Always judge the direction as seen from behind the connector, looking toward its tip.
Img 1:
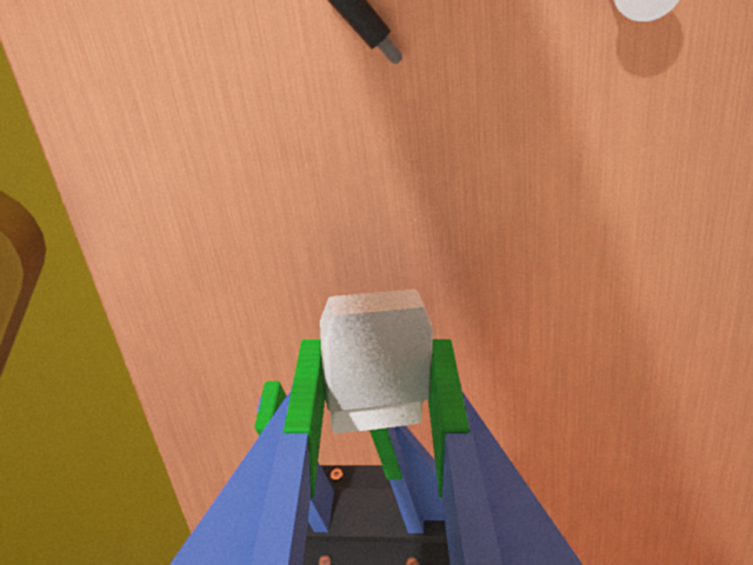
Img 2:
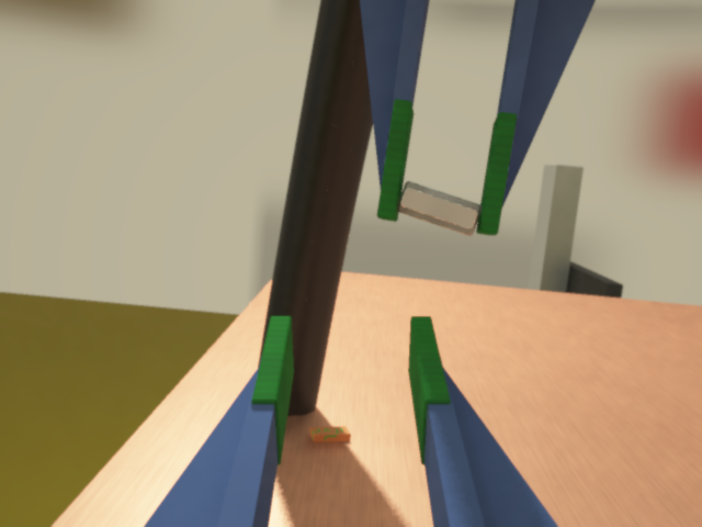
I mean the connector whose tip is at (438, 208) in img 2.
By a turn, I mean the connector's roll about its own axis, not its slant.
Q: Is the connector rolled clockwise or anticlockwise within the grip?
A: Anticlockwise
